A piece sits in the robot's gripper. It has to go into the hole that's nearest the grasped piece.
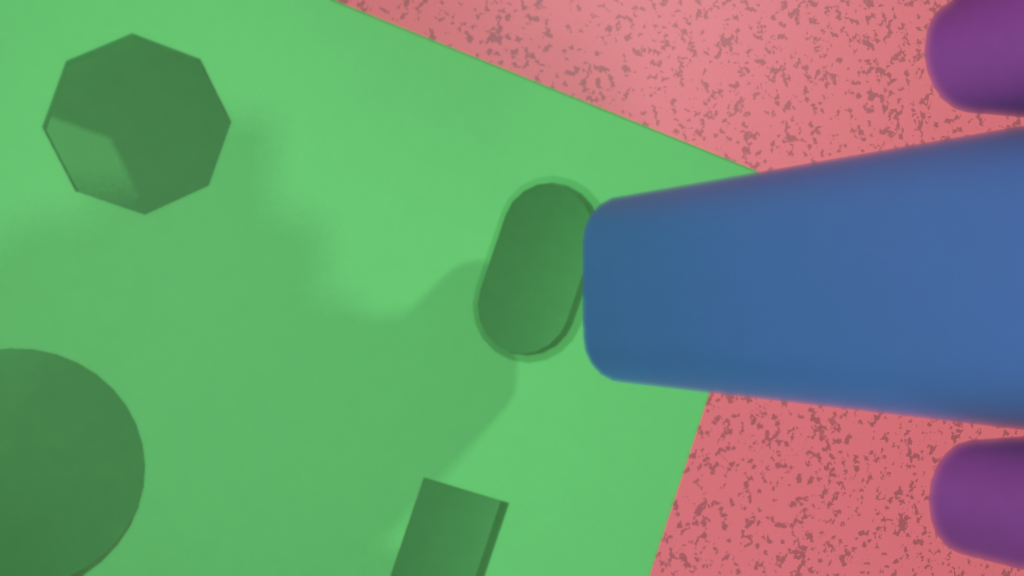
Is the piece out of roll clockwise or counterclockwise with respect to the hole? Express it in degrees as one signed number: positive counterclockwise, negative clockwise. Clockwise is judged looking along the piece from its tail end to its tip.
+18
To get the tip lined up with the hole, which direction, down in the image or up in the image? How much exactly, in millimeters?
1 mm up
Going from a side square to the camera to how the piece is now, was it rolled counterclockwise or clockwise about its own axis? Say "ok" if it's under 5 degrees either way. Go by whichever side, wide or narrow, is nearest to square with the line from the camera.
ok
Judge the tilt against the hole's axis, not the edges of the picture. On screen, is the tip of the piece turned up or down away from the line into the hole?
down
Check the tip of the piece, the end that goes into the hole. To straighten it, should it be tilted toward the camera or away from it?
Away from it
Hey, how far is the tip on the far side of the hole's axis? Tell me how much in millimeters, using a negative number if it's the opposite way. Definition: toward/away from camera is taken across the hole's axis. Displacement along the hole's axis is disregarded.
+2
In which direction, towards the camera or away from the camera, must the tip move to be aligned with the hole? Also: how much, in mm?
2 mm towards
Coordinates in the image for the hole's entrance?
[541, 269]
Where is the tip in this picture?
[622, 289]
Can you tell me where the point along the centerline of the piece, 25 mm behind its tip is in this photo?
[759, 285]
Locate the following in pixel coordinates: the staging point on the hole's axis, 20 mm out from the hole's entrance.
[590, 273]
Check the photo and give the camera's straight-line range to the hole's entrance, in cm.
15.3 cm
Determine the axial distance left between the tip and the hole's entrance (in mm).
26
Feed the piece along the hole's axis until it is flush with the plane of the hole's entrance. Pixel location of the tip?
[555, 281]
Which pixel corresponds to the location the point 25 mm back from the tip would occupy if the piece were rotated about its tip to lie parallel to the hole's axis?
[718, 300]
